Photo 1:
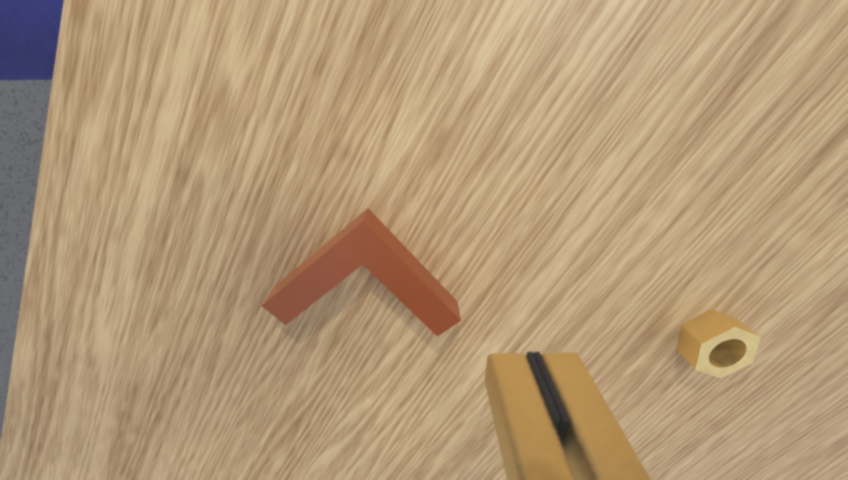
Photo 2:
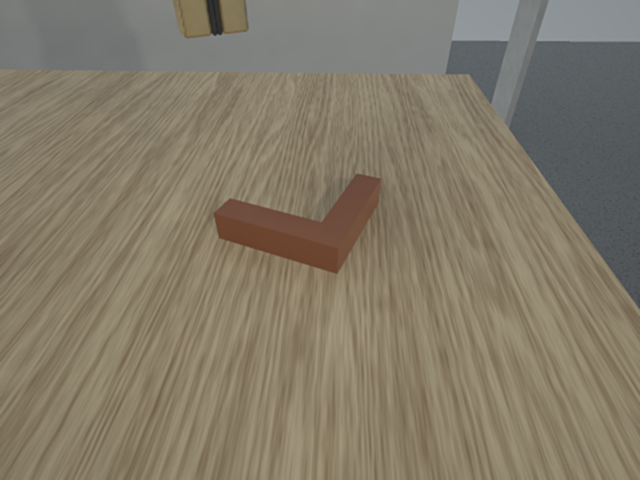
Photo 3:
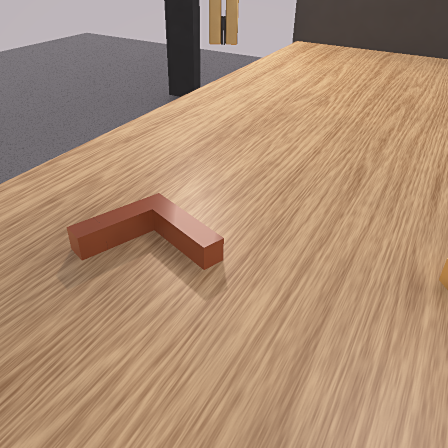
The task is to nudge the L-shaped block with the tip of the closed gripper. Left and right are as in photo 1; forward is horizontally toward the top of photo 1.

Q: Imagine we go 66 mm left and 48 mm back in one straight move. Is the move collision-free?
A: Yes.
